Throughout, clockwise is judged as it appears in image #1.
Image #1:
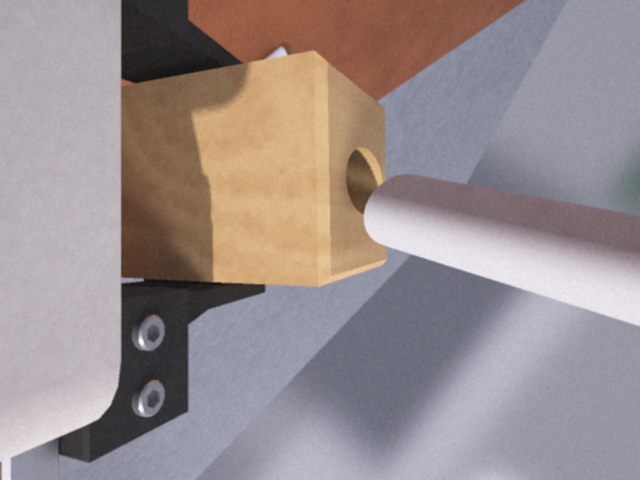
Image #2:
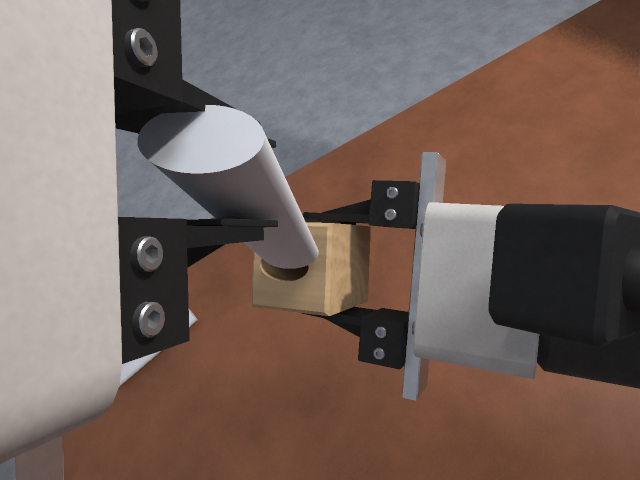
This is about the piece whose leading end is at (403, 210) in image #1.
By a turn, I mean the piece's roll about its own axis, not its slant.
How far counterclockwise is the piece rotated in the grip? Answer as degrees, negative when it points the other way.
-2
